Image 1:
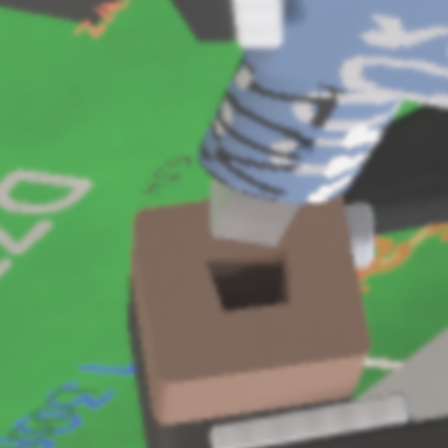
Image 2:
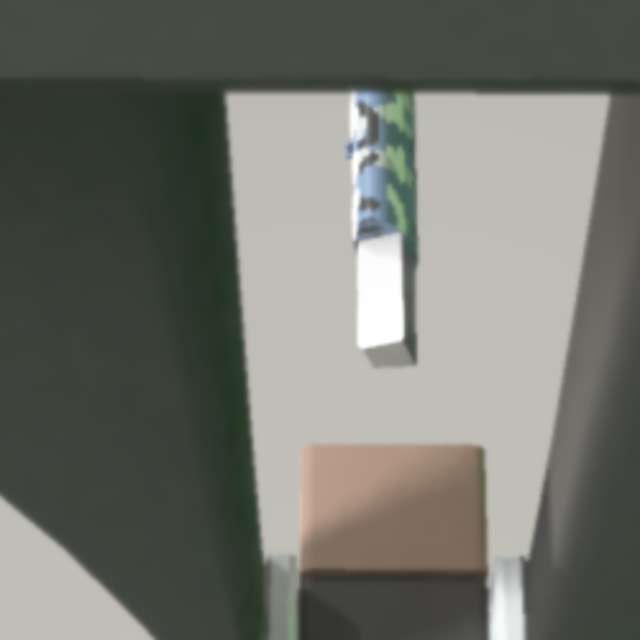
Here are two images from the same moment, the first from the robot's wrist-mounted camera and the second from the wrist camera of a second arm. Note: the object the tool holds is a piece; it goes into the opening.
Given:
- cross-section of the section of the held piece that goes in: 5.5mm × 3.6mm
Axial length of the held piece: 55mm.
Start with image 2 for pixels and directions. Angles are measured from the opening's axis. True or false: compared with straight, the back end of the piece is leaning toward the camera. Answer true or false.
true
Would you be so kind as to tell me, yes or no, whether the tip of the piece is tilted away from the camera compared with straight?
Yes
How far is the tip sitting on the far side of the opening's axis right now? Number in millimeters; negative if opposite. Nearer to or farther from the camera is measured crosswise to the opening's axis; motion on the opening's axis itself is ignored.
1.4
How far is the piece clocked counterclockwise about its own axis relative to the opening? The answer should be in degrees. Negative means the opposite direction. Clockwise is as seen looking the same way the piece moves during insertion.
-15.1
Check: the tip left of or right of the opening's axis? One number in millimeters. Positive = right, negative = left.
-0.2
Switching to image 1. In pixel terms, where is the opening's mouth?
(251, 281)
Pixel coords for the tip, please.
(245, 217)
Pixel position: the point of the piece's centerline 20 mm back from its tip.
(312, 96)
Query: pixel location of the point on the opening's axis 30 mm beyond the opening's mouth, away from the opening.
(285, 116)
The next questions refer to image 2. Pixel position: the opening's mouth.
(390, 495)
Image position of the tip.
(388, 355)
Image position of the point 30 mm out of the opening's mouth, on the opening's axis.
(388, 175)
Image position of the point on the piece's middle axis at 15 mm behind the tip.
(385, 186)
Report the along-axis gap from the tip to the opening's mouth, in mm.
13.5
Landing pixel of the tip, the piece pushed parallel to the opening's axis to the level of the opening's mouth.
(388, 504)
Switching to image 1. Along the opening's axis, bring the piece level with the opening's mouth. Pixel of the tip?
(233, 285)
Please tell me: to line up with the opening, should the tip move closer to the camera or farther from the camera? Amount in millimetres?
0.6 mm farther
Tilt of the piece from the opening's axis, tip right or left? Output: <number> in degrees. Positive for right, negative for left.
-7.7
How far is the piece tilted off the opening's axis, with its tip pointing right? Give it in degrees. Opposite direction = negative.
-7.7
